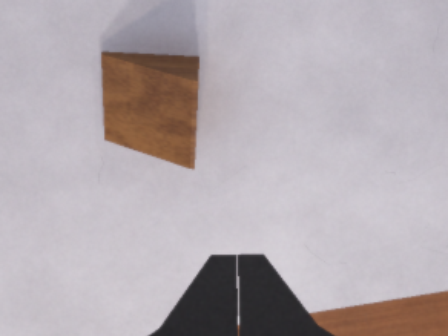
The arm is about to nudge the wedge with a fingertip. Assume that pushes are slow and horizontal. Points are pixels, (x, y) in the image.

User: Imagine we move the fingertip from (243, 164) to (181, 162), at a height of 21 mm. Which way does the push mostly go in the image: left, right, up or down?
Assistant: left

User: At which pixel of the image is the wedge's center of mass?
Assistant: (162, 107)

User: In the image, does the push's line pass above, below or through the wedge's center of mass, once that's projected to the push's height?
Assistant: Below it

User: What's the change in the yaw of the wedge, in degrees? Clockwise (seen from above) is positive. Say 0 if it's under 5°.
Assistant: 20
